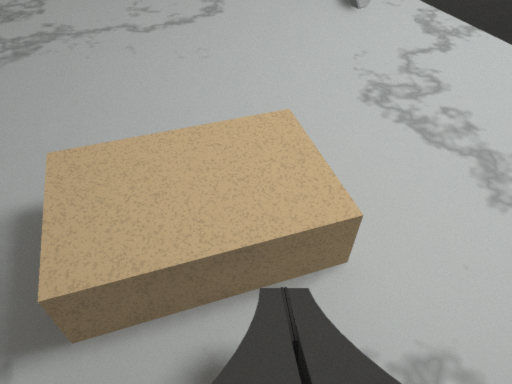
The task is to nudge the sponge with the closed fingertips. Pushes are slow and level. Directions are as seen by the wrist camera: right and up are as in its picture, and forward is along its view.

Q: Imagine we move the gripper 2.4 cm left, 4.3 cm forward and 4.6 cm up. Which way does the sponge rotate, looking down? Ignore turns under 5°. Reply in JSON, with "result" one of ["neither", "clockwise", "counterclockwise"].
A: {"result": "counterclockwise"}

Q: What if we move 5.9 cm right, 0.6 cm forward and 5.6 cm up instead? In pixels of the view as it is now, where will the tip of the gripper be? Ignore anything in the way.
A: [464, 121]
